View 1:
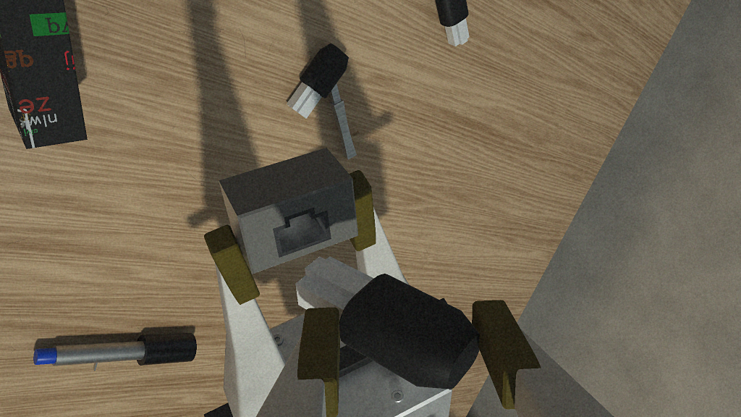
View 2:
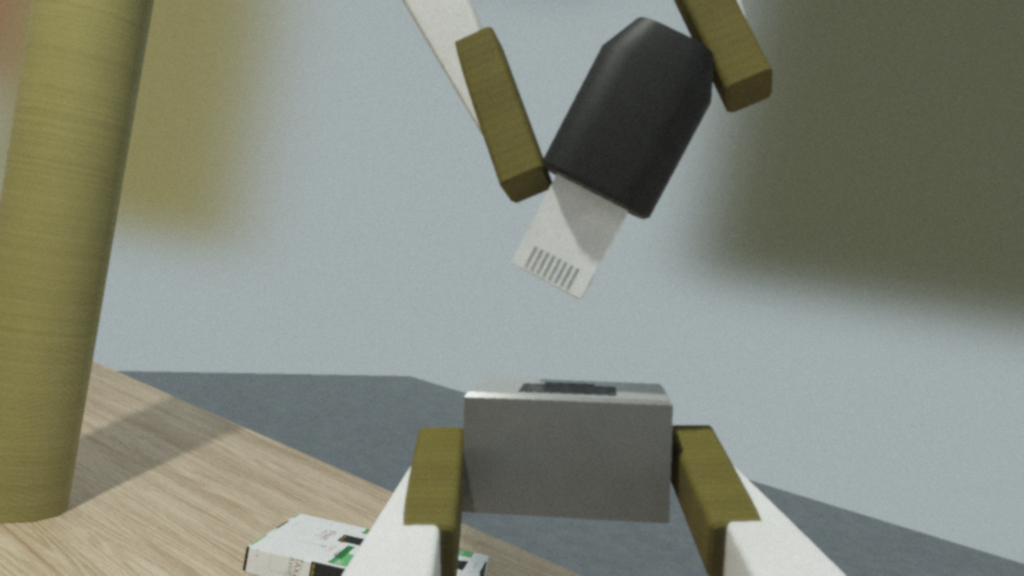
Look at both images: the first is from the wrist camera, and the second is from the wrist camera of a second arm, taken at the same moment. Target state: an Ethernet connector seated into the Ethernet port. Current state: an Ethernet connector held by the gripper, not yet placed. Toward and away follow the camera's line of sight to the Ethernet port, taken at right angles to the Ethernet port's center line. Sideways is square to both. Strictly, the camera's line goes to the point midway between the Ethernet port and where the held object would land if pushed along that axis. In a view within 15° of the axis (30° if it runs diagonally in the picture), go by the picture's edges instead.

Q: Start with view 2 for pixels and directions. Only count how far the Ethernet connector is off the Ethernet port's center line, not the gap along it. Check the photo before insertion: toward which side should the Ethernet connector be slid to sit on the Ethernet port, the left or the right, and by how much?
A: The right, 4 mm
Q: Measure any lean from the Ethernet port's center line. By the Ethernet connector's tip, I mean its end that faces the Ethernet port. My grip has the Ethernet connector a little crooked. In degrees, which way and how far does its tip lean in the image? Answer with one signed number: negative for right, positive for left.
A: 26°
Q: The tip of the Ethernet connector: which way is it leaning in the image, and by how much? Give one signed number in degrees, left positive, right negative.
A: 26°
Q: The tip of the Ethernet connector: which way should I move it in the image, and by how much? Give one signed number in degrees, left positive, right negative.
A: -26°
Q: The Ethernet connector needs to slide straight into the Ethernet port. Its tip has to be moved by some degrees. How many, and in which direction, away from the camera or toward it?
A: 2 degrees, toward the camera.
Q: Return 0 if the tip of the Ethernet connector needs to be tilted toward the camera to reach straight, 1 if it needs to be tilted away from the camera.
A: 0
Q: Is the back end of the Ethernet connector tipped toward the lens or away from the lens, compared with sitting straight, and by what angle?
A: Toward the lens, 2°
